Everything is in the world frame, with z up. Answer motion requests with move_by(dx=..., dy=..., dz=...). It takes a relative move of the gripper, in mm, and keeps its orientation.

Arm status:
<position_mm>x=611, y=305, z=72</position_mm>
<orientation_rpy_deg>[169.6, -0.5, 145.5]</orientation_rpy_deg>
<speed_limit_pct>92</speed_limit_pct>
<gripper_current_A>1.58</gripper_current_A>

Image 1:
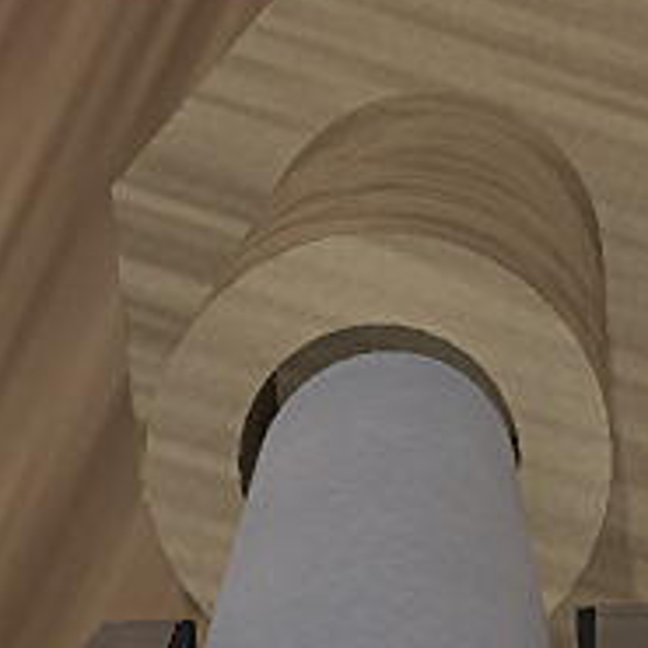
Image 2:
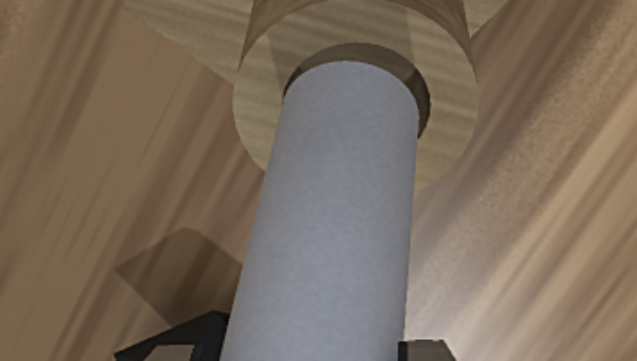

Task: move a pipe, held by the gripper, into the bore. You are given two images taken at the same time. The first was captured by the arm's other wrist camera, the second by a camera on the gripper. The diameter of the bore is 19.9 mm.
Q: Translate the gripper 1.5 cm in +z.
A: move_by(dx=0, dy=0, dz=15)

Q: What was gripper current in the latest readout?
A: 1.58 A
